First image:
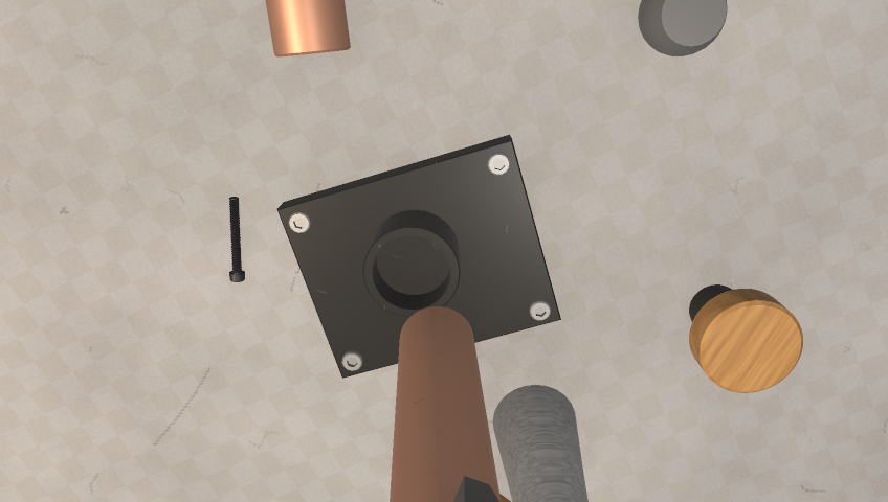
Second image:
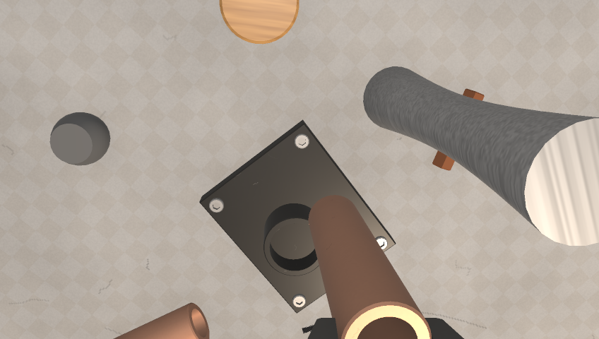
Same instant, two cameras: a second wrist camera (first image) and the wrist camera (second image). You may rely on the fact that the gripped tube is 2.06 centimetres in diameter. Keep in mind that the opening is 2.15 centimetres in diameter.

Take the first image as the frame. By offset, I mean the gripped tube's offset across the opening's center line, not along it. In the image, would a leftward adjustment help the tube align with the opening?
Yes

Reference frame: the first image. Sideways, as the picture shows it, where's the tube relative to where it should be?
Too far right

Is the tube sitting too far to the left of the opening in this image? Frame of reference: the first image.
No

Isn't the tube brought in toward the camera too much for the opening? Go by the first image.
No

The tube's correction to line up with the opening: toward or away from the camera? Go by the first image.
Toward

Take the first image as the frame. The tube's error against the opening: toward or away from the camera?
Away

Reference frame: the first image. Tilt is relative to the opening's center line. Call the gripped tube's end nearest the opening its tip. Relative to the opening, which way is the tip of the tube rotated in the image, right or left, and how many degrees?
Left, 3 degrees

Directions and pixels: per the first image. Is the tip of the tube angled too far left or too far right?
Too far left

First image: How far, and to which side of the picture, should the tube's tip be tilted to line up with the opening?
3° to the right
